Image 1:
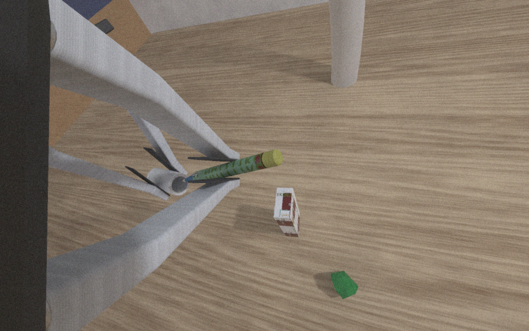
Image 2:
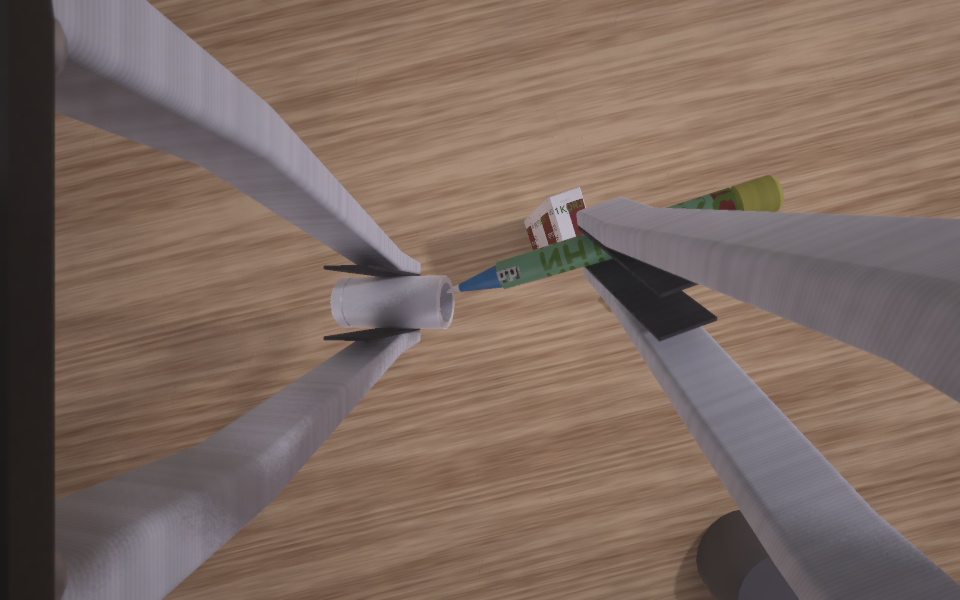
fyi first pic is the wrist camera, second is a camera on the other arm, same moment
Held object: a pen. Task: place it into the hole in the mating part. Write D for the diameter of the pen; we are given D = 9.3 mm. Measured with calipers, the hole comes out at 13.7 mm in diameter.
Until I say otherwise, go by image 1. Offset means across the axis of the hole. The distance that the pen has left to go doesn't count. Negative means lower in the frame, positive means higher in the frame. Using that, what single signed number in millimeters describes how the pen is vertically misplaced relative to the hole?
+3.4 mm
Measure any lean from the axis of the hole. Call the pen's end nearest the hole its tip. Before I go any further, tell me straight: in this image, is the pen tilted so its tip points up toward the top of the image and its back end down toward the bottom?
No
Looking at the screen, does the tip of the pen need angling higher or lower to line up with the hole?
Higher
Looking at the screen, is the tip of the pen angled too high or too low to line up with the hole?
Too low
